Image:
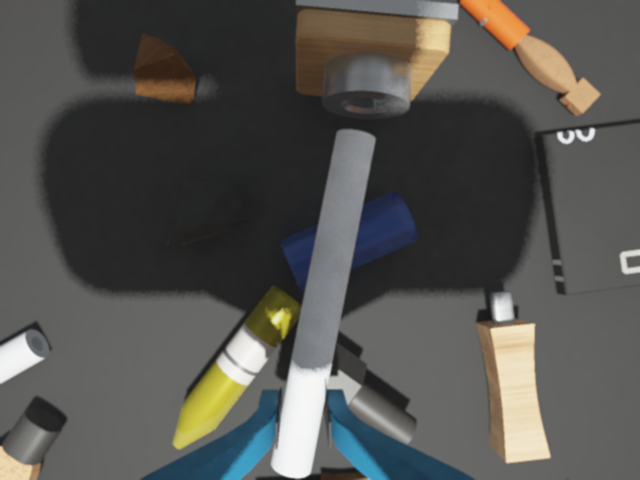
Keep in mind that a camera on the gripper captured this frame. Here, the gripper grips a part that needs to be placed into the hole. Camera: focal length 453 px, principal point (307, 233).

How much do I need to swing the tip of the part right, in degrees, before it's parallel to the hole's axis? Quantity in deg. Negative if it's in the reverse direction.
-7

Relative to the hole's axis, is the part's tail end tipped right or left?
left

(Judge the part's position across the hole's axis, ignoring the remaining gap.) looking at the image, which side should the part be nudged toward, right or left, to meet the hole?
right

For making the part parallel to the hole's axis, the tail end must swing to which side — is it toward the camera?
no

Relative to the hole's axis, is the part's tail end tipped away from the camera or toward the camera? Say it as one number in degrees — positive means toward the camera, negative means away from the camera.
2

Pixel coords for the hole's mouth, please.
(365, 106)

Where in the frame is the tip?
(356, 136)

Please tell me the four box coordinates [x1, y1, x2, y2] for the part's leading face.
[336, 129, 375, 142]

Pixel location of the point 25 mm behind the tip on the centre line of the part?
(340, 213)

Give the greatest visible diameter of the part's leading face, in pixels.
39

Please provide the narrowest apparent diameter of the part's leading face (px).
11

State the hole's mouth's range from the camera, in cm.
15.1 cm

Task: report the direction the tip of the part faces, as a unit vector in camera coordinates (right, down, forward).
[0.20, -0.98, 0.06]

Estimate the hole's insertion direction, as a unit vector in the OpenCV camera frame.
[0.08, -1.00, 0.03]

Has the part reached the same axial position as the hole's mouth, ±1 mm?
no

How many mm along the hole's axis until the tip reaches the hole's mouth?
10.0 mm

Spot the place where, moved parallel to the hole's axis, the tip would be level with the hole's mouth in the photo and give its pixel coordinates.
(358, 104)
